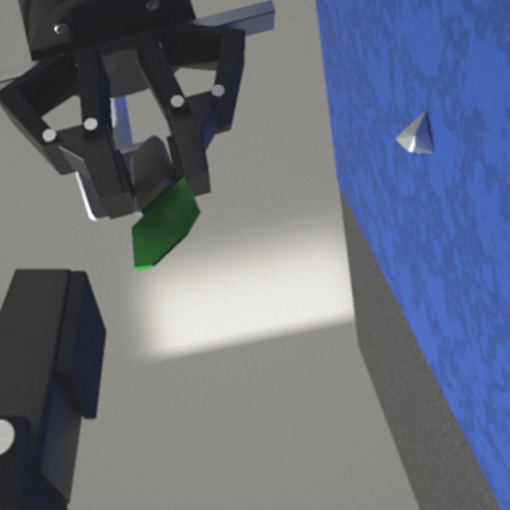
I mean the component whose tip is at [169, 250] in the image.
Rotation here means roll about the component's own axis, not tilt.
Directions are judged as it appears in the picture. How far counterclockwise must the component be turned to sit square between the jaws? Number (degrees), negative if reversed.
-29.6

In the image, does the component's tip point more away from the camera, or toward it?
Toward
